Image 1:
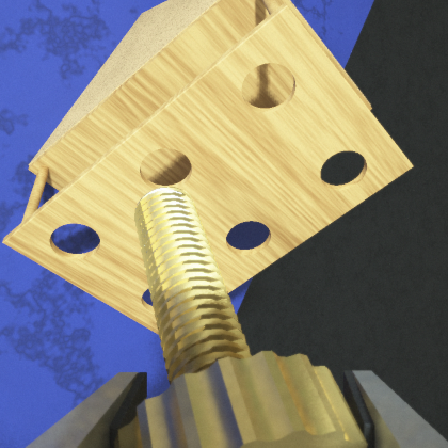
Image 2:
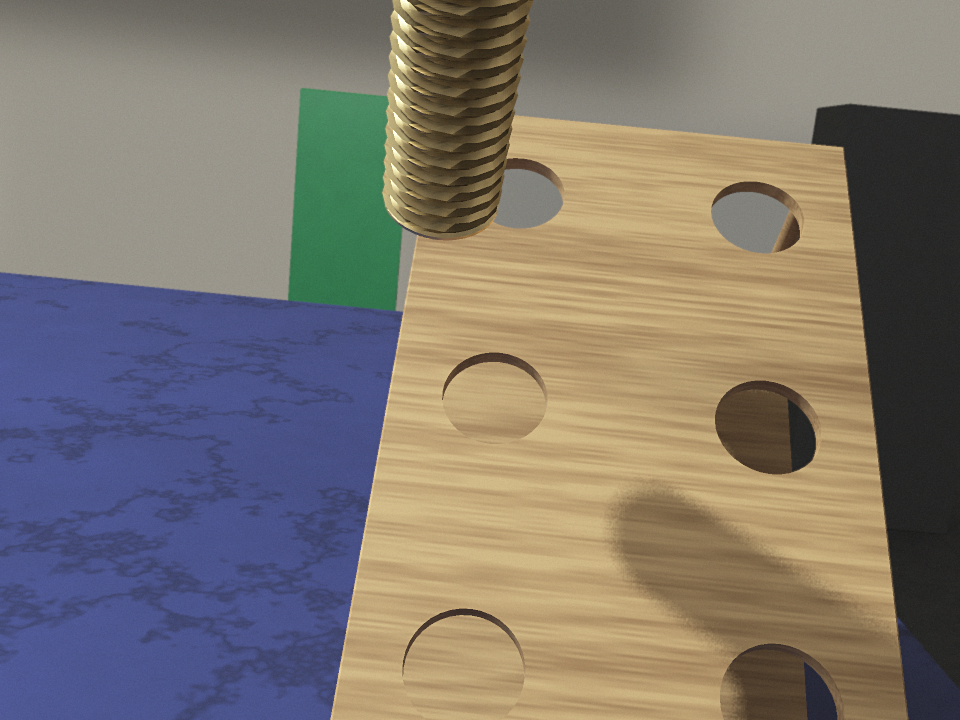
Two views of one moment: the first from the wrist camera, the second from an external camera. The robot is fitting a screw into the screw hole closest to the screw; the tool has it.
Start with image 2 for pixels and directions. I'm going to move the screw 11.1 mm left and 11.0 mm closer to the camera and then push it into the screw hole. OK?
No. That move goes the wrong way. Tilt the screw's tail end 4 degrees left and 8 degrees closer to the camera, pivoting on its leading end. Move the screw 11.1 mm right and 11.0 mm closer to the camera. Then guide it straight in.
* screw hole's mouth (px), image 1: x=166, y=170
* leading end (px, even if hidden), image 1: x=164, y=210
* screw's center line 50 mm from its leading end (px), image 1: x=198, y=327
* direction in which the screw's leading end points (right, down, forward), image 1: [-0.31, -0.50, 0.81]
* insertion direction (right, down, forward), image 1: [-0.15, -0.55, 0.82]
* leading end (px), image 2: x=441, y=203
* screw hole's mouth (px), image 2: x=495, y=397
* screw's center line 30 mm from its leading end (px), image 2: x=457, y=46
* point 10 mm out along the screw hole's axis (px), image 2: x=497, y=370
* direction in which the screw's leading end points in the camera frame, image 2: [-0.11, 0.65, 0.76]
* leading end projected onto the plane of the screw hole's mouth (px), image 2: x=442, y=348
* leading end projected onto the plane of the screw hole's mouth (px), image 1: x=163, y=137
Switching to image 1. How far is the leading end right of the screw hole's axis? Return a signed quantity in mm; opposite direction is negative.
-0.8
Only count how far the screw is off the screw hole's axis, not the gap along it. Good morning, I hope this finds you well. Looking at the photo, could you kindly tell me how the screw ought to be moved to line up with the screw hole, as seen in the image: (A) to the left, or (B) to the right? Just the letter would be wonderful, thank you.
B
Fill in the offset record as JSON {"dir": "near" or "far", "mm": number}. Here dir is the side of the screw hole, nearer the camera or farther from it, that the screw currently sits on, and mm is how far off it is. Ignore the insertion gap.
{"dir": "near", "mm": 15.6}
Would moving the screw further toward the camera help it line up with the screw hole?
No
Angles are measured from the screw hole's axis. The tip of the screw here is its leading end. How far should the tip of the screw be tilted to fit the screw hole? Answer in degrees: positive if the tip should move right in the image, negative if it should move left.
+9°
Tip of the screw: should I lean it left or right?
Right.
